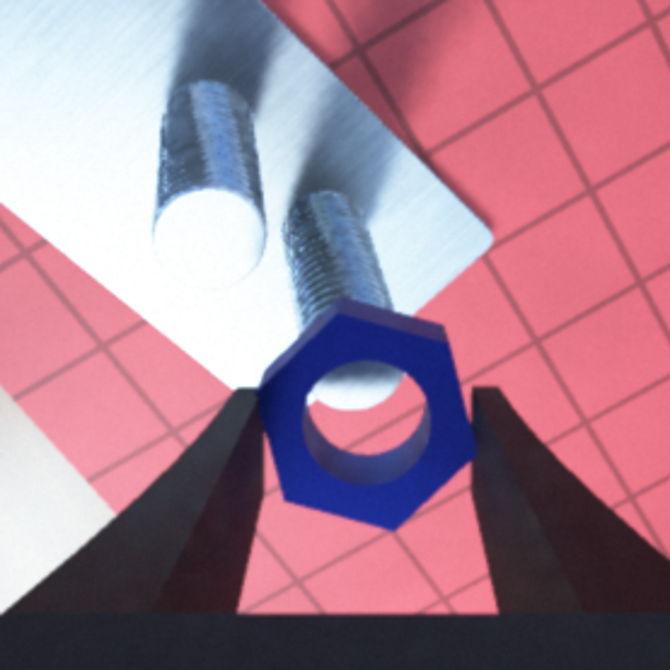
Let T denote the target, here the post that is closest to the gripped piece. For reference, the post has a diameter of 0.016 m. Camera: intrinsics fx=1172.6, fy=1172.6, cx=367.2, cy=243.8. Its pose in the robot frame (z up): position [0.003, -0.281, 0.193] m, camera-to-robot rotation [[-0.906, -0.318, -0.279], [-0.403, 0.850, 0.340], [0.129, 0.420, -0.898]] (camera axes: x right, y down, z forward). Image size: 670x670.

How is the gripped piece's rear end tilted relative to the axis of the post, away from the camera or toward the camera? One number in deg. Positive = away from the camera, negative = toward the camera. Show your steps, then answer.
Leading end at [366, 397]
10 mm back along its center line: [366, 416]
If it were straight, that would be at [376, 438]
The difference has a component of 21.1 px toward the camera
At about 6.35 px/mm, that's 21.1 / 6.35 = 3.3 mm
Its rear end leans asin(3.3 / 10) = 19° that way, so its leading end points away from the camera
=> -19

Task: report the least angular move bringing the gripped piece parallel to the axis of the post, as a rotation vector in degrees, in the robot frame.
[-14, -14, 0]

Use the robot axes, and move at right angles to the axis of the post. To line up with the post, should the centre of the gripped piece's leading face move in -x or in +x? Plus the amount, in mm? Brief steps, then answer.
Move right ≈ -0.6 mm, along [-0.82, -0.58, 0.00]
Move away from the camera ≈ -1.5 mm, along [-0.58, 0.82, 0.00]
x: -0.6 × -0.82 + -1.5 × -0.58 = 1.4 mm
=> +x, 1.4 mm

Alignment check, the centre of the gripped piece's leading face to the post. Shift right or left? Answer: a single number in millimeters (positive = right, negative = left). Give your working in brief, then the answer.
Leading end at [366, 397], post at [355, 366]
Gap along the axis ≈ 6.2 mm
Pushed straight on, it lands at [361, 374]
Its miss has a component of 4.1 px right
Scale that way ≈ 6.97 px/mm
Offset = 4.1 / 6.97 = 0.6 mm
=> -0.6

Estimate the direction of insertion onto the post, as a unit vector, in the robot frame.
[0.00, 0.00, -1.00]

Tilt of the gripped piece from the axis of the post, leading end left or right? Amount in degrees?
right, 3 degrees

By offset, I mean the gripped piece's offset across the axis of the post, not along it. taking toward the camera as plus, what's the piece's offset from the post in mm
-1.5 mm

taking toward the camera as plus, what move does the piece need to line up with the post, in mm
+1.5 mm

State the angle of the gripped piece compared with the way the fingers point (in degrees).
0 degrees

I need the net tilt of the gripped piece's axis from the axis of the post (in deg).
20 degrees
